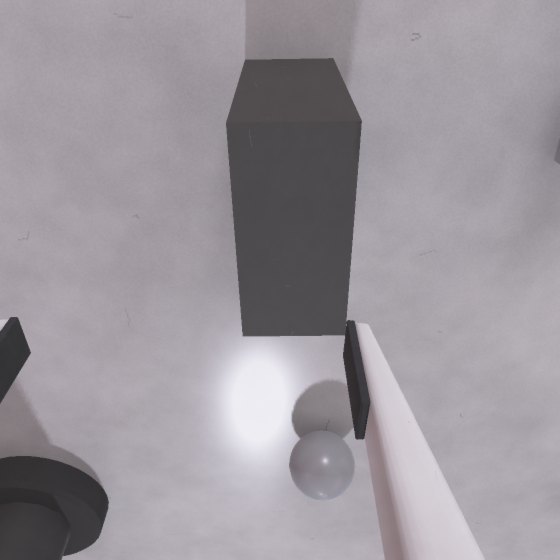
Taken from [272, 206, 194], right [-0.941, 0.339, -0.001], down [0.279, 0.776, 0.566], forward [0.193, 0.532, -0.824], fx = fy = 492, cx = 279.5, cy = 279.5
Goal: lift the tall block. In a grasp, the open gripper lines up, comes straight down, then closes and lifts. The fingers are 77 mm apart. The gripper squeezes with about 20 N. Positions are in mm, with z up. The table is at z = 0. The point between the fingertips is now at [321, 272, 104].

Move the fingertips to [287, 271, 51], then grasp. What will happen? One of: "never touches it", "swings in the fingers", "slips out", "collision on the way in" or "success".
success

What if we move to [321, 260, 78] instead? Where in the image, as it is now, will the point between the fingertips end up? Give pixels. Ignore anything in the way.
[181, 242]

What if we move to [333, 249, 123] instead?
[57, 334]
